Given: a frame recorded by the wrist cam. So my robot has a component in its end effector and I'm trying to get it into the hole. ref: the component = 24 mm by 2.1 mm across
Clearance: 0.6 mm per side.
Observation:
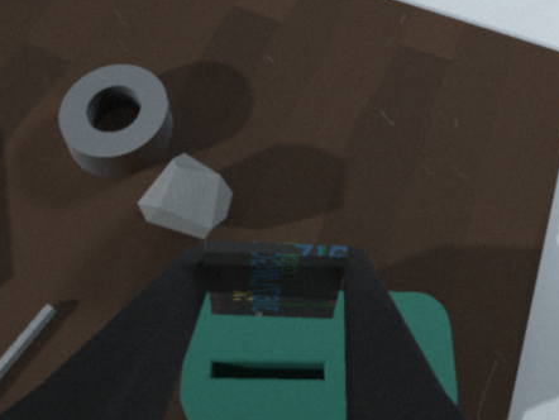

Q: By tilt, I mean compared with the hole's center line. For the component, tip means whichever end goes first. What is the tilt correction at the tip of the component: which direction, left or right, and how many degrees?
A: Right, 3°
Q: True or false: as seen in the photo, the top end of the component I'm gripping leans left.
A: False
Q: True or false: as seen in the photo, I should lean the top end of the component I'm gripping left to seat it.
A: True
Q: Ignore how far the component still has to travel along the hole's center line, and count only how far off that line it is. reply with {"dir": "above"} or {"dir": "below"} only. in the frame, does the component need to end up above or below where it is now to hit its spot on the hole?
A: {"dir": "below"}
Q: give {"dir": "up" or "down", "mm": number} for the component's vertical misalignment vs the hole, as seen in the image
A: {"dir": "up", "mm": 3.9}
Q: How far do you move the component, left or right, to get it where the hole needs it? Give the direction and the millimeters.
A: 1.6 mm left
